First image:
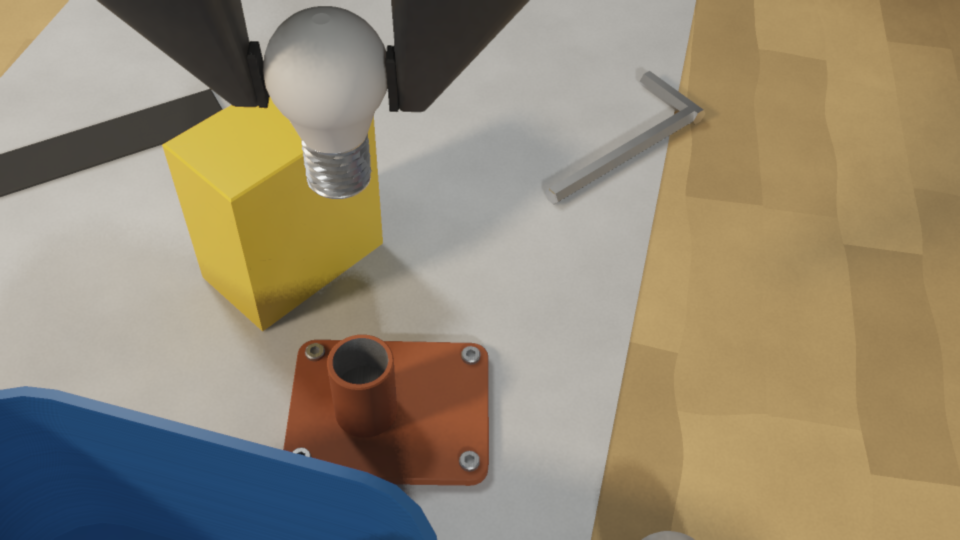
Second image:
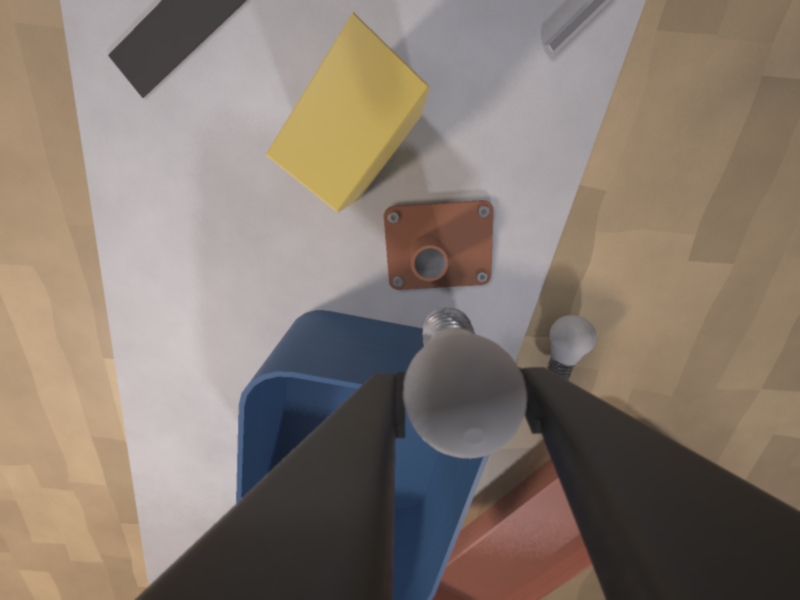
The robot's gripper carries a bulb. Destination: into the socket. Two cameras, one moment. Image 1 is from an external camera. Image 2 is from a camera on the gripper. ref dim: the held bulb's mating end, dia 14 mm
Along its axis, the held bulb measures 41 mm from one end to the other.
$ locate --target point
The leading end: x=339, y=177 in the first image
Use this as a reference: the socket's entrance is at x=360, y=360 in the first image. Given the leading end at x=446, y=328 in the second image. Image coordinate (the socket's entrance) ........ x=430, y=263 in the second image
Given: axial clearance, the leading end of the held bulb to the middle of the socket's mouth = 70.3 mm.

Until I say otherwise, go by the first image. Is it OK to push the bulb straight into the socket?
Yes. It's lined up and straight, so push it straight in.
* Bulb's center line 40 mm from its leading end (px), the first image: x=321, y=23
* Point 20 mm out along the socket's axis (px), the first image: x=355, y=317
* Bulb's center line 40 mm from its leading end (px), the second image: x=472, y=431
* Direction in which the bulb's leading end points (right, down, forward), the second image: [0.02, -0.36, 0.93]
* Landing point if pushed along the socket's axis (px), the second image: x=430, y=263
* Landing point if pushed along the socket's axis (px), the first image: x=360, y=360
